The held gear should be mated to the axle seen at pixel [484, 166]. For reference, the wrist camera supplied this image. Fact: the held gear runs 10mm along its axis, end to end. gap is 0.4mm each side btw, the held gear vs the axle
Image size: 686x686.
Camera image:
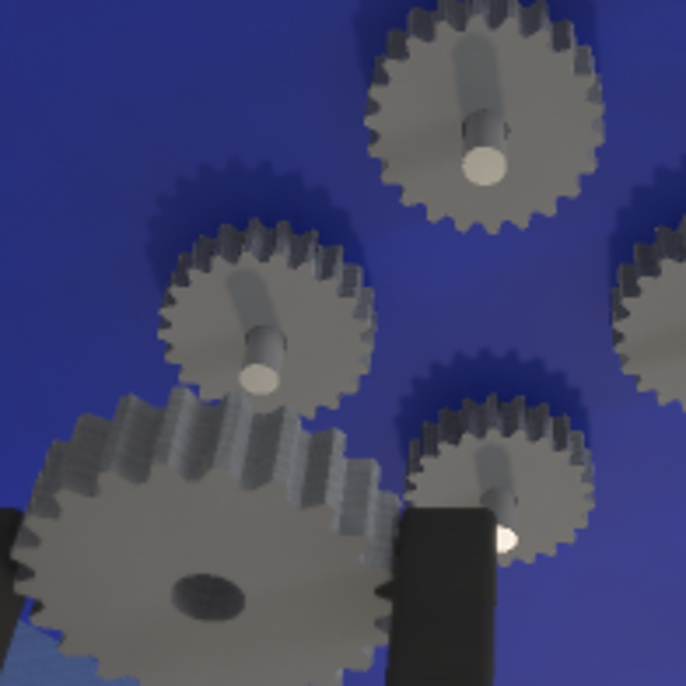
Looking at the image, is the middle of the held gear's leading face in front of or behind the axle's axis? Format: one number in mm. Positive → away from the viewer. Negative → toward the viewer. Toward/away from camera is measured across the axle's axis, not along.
-3.3
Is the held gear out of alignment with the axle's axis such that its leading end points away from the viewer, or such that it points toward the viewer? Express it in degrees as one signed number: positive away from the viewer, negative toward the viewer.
-3.0
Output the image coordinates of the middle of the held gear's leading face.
(223, 522)
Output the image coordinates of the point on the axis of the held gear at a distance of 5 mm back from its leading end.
(215, 560)
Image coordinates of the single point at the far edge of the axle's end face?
(481, 185)
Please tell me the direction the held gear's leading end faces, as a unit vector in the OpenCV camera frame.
[0.00, -0.73, 0.68]
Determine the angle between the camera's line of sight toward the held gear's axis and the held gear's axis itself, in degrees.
48.6 deg
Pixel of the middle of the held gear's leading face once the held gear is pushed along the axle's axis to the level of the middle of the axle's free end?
(304, 120)
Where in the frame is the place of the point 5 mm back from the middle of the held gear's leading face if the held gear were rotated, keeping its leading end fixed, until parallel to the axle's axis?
(216, 558)
